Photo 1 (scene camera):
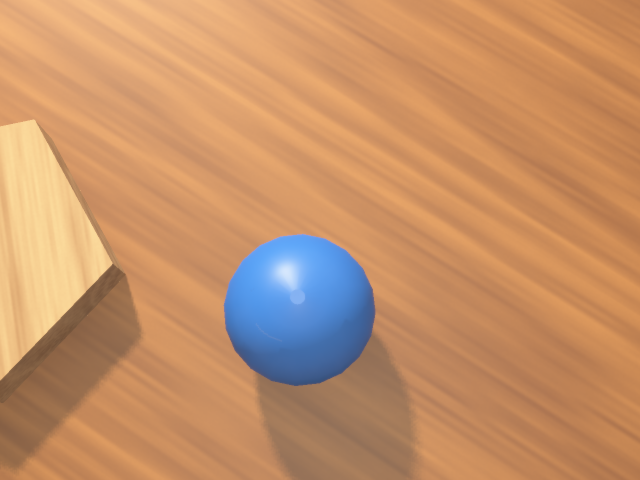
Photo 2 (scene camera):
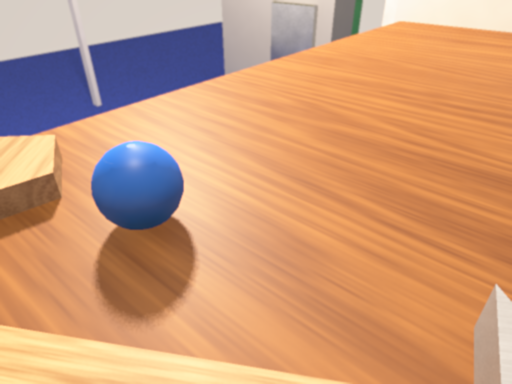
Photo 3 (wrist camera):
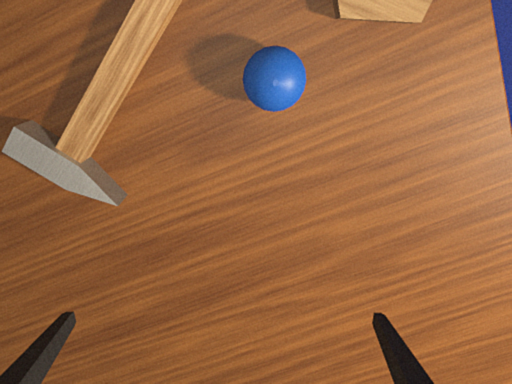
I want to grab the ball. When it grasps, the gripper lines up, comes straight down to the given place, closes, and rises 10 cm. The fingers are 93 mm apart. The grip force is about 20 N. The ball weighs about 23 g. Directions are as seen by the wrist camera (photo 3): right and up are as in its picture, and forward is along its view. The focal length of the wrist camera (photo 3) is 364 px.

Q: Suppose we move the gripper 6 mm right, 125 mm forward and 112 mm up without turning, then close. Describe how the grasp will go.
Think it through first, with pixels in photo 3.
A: Open fingertips: [179, 80] and [320, 81]
Their height above the table: 25 mm
Way in: clear.
The fingers overlap it by 17 mm from their tips.
Width at the pads: 40 mm
Once gripped, the pads press on it about 10° from head-on.
Weight: about 23 g
Center of mass: [274, 79], 1 mm horizontally from the middle of where it's gripped
The pads can hold that.
Answer: It's held firmly, and lifts cleanly.
